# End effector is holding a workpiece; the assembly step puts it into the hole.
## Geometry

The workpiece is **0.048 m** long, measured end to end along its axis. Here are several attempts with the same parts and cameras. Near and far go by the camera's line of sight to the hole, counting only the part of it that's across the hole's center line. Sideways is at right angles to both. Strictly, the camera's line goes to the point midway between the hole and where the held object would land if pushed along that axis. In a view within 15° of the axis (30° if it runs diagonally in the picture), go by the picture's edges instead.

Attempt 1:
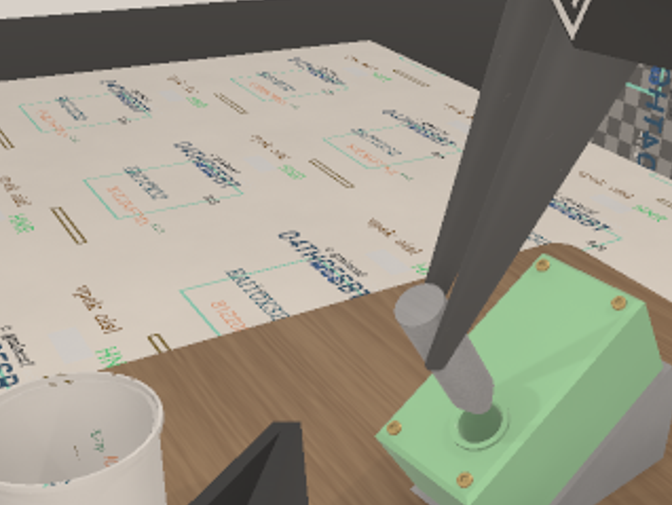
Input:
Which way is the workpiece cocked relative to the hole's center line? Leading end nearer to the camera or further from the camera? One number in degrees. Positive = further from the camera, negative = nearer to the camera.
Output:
-1
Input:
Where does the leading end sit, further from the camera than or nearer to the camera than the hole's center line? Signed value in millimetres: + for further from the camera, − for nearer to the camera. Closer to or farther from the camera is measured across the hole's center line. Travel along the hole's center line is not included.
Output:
-2.8
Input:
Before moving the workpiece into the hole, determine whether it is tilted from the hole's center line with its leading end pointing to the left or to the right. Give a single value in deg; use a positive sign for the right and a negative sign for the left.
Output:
0
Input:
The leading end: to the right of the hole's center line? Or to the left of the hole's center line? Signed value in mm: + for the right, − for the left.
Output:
3.1
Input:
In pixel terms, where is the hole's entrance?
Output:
[478, 421]
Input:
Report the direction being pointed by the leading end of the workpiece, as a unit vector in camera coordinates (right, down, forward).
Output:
[0.32, 0.55, 0.77]

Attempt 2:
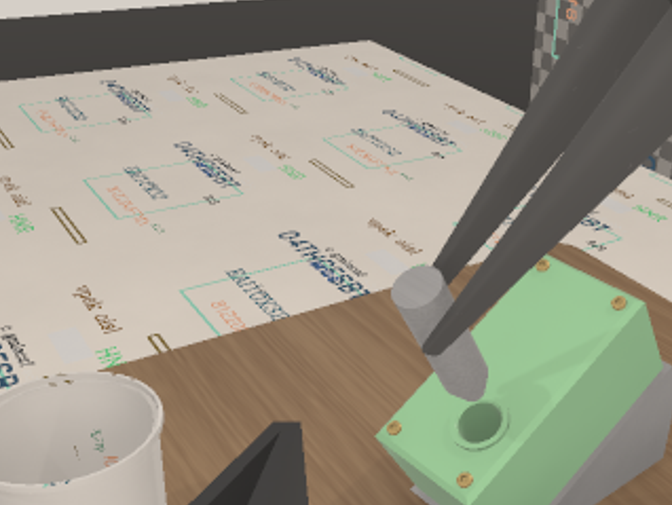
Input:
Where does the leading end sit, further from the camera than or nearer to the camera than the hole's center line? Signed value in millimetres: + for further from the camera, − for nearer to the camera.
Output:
-2.8
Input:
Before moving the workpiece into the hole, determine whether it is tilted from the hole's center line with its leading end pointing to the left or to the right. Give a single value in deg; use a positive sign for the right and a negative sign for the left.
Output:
-2
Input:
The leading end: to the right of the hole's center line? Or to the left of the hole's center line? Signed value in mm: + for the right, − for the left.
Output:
3.3
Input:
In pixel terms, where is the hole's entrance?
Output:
[478, 421]
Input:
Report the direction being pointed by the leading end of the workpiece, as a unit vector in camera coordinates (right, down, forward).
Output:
[0.28, 0.55, 0.78]

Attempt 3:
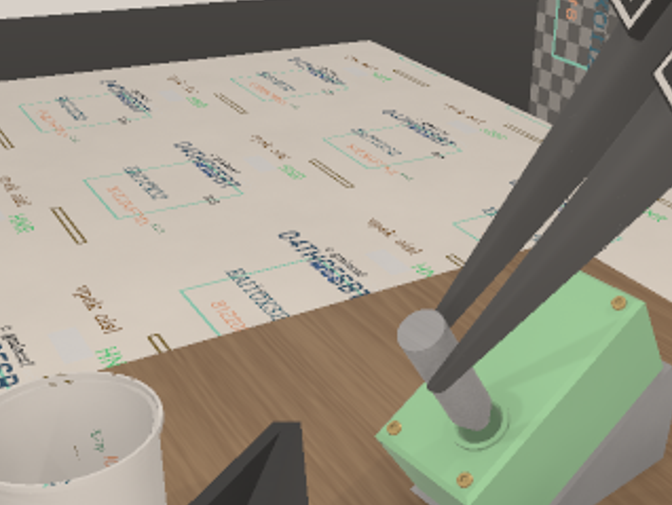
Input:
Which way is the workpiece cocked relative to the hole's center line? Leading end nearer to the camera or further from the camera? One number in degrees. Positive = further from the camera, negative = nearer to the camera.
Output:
0
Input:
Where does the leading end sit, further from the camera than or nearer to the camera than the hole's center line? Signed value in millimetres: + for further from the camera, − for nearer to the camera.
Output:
0.0
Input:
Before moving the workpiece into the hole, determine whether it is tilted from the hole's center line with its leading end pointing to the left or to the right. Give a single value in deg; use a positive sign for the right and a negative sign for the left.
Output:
0
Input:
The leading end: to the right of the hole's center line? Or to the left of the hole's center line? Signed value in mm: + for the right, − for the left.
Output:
0.0
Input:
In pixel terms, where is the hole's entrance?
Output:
[478, 421]
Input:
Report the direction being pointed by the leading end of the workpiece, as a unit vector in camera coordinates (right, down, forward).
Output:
[0.31, 0.54, 0.78]

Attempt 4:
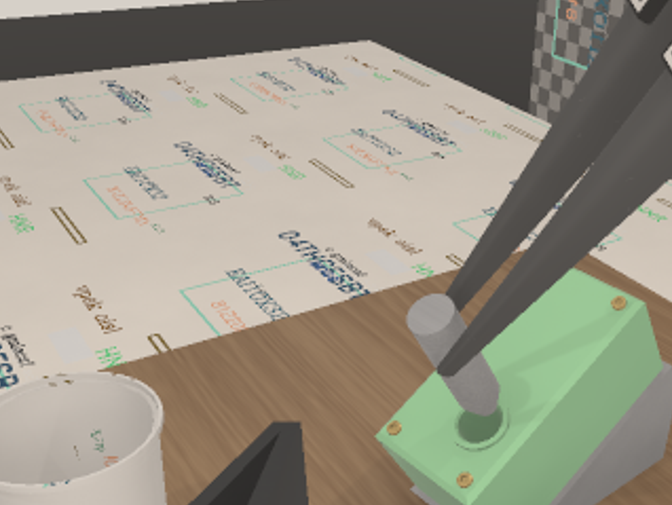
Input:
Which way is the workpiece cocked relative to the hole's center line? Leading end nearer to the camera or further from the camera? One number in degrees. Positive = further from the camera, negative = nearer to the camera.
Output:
0
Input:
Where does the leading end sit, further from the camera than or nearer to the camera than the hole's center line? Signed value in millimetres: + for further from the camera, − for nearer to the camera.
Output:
3.0
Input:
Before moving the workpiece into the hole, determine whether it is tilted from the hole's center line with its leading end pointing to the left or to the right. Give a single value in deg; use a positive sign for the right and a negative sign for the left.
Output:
0
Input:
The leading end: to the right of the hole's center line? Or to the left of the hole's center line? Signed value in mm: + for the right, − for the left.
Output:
4.4
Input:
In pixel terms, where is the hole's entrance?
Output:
[478, 421]
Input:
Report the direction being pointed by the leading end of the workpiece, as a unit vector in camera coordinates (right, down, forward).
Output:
[0.31, 0.54, 0.78]

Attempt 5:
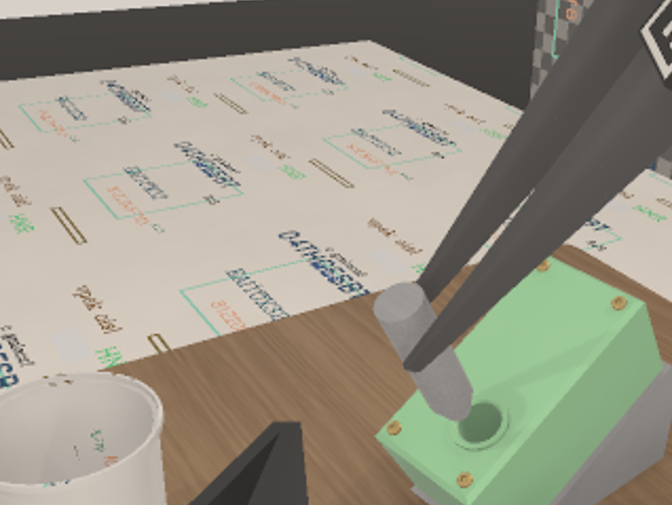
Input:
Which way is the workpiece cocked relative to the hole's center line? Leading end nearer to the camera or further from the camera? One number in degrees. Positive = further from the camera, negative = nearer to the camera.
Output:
-4
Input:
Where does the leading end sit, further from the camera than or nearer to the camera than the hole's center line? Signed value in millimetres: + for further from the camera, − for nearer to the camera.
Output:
-3.4
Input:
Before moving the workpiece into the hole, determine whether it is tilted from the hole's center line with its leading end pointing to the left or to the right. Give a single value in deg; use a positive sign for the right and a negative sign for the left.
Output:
-3
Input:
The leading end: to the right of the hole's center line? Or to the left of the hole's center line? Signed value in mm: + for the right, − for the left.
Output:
-3.3
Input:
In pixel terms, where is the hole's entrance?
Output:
[478, 421]
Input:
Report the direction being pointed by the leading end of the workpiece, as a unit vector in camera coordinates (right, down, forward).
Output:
[0.30, 0.61, 0.74]
